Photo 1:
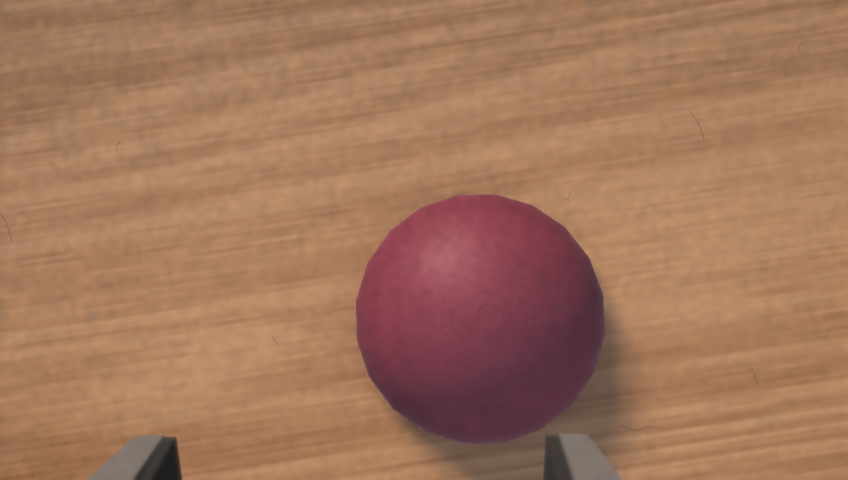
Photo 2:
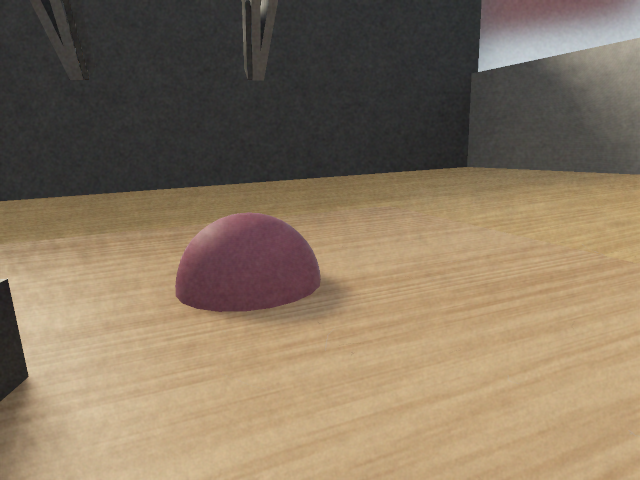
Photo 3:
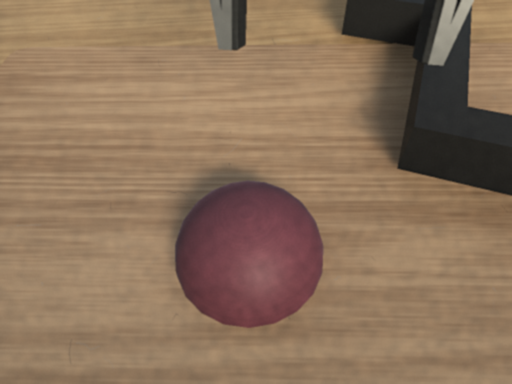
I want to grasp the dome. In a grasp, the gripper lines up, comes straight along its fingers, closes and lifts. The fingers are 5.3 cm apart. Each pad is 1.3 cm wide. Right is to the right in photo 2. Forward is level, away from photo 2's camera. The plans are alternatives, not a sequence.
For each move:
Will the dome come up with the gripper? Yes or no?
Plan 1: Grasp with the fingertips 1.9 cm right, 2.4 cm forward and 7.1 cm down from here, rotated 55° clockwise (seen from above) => No
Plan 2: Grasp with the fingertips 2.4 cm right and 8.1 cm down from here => No
